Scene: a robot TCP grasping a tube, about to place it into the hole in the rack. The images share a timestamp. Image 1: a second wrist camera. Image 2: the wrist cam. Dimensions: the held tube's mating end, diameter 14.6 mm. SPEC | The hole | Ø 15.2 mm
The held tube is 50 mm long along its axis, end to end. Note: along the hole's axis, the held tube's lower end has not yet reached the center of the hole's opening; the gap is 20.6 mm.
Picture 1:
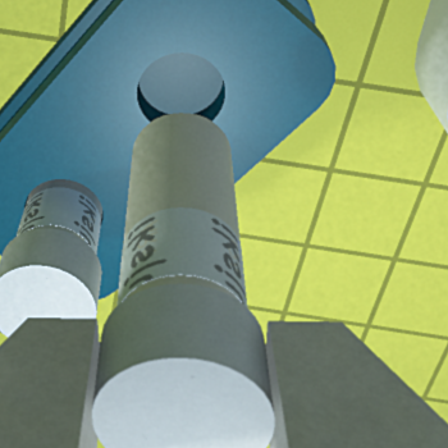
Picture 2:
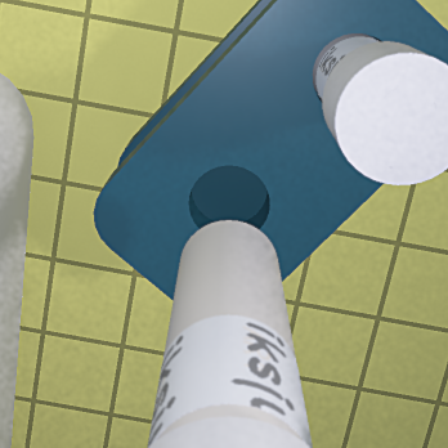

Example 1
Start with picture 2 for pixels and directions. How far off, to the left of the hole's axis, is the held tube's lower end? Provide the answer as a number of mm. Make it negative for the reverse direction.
0

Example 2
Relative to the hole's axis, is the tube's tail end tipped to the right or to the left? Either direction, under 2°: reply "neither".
neither

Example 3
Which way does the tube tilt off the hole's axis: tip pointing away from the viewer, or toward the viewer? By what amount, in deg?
Away, 2.5°

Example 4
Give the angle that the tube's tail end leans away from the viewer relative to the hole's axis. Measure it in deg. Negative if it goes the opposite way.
-2.5
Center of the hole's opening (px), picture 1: [180, 94]
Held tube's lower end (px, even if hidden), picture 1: [181, 152]
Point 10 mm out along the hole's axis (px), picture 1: [181, 120]
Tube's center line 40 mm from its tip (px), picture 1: [181, 348]
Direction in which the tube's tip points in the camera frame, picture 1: [0.10, -0.54, 0.84]
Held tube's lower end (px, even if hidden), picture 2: [229, 263]
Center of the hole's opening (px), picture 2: [229, 204]
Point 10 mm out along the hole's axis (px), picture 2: [229, 229]
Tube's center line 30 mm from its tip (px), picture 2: [229, 420]
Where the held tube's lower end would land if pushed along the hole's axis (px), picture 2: [229, 203]
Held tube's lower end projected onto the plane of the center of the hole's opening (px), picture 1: [180, 94]
